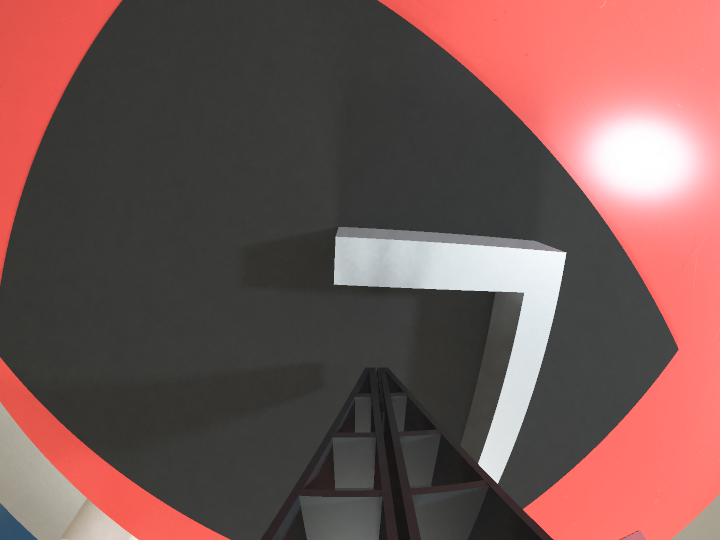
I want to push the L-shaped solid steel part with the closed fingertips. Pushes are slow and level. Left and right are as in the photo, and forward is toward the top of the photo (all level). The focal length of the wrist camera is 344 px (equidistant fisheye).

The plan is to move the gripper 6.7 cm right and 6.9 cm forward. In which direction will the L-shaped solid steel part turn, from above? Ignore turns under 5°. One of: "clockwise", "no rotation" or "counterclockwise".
clockwise
